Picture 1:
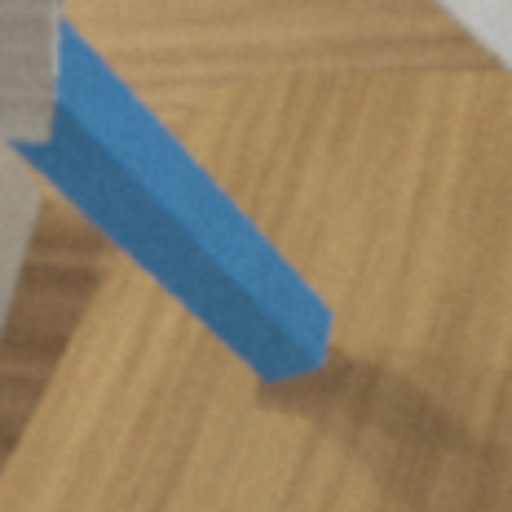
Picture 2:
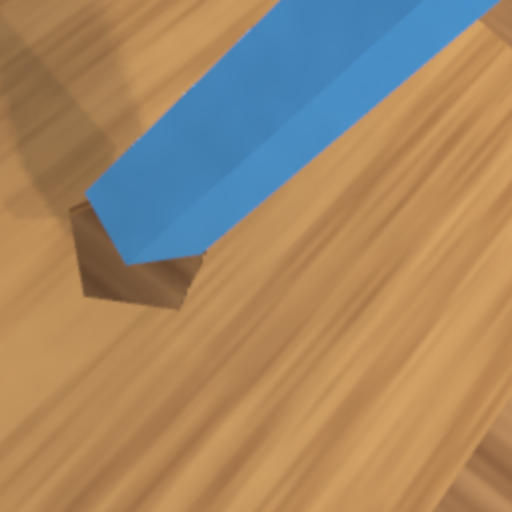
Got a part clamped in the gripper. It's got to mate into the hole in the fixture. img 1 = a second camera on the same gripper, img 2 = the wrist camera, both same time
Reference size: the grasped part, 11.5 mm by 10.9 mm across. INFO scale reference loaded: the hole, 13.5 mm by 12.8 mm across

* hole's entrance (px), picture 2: (140, 243)

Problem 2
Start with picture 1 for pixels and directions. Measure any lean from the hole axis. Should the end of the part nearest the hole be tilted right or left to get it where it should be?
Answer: left

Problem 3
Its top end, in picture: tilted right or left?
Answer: left
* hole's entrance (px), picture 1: (299, 374)

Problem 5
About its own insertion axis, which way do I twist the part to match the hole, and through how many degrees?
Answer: Clockwise, through 22 degrees.
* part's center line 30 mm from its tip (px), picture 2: (335, 36)
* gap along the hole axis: 7.2 mm
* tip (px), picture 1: (292, 340)
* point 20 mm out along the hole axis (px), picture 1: (255, 287)

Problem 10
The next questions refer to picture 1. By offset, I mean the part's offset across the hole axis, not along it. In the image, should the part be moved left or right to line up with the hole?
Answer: Left
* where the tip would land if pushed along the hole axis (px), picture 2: (129, 243)
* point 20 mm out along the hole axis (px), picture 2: (207, 131)
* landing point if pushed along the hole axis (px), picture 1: (306, 370)
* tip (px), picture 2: (151, 205)
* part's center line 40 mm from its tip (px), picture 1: (111, 159)

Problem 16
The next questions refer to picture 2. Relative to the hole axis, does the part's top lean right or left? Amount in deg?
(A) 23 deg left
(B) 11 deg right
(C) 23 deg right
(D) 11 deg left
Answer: B

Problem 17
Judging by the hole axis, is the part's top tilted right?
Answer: yes
